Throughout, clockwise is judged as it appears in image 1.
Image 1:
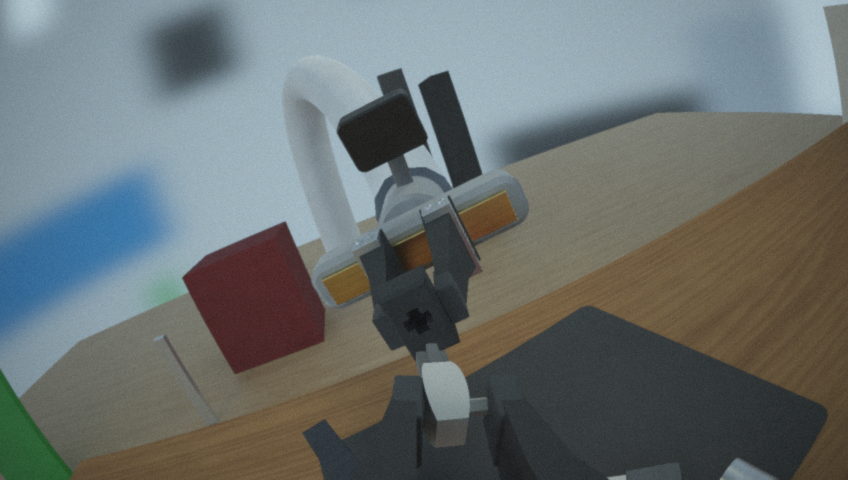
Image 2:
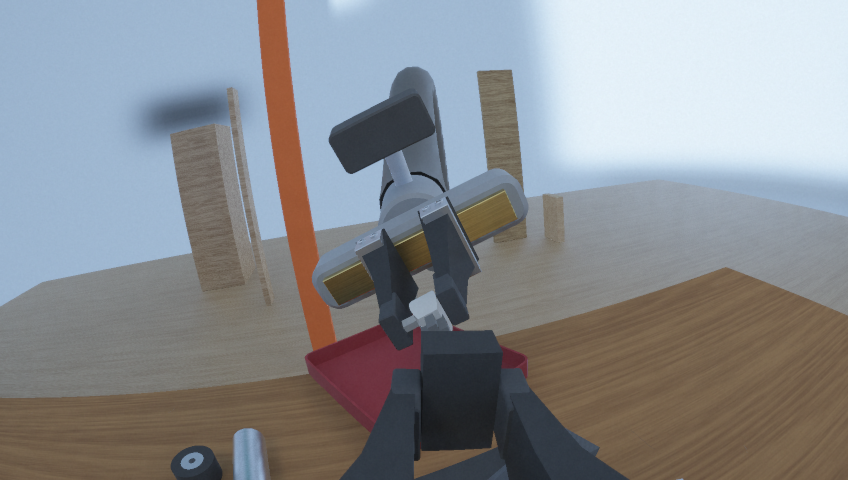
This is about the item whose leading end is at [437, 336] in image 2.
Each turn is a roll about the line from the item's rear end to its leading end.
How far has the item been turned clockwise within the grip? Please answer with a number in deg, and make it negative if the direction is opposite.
0
